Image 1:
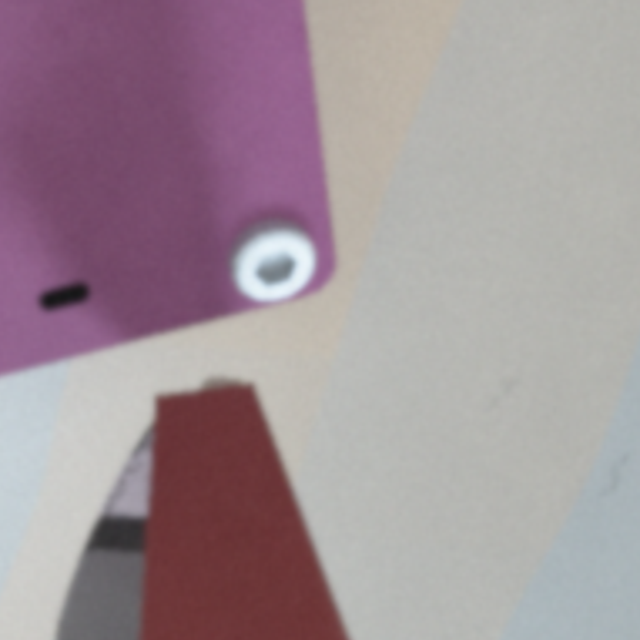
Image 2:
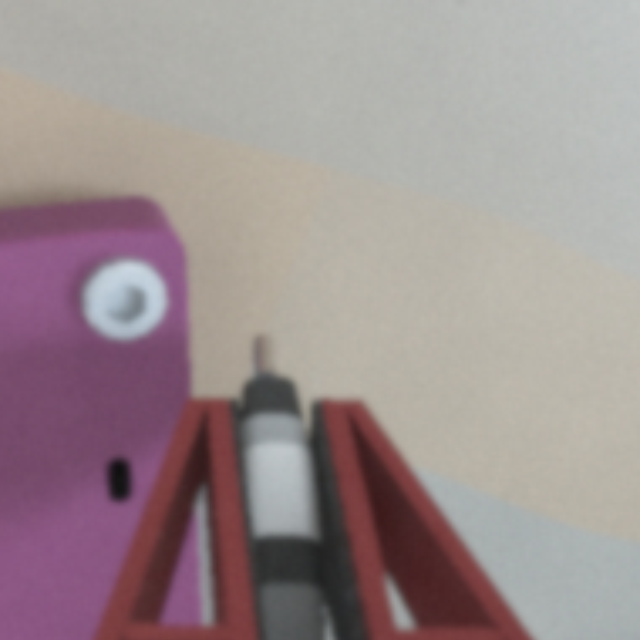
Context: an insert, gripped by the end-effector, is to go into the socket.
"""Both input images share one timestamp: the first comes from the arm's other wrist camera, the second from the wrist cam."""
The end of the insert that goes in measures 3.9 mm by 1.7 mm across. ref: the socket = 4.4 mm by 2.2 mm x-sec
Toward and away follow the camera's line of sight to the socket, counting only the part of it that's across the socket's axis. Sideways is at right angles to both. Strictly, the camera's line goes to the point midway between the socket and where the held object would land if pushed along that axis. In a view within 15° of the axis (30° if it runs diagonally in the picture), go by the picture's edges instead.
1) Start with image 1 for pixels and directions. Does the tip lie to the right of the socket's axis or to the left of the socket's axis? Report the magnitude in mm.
9.9 mm right

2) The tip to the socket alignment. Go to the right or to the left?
left

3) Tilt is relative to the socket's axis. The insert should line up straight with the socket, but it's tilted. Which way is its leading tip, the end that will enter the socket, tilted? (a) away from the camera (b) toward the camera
a

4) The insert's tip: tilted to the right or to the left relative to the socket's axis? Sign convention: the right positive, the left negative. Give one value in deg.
+24.9

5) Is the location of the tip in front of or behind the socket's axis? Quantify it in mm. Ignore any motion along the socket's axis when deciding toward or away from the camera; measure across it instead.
13.5 mm behind

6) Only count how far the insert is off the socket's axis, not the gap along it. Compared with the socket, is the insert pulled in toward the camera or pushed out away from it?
Pushed out

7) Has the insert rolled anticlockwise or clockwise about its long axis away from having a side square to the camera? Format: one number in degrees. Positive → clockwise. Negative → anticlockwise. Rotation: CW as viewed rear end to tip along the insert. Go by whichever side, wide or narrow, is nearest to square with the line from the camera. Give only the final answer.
-24.5
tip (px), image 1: [225, 385]
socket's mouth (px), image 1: [64, 296]
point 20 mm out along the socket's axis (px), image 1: [113, 460]
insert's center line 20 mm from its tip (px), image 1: [164, 532]
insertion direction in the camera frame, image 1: [-0.15, -0.55, 0.82]
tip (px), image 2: [262, 348]
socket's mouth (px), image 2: [119, 480]
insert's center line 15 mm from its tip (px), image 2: [273, 497]
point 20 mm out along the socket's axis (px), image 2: [159, 603]
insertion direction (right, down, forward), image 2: [-0.12, -0.31, 0.94]
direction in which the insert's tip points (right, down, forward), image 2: [0.02, -0.71, 0.71]
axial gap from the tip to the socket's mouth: 1.2 mm
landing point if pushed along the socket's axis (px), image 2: [259, 342]
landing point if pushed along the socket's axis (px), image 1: [221, 377]
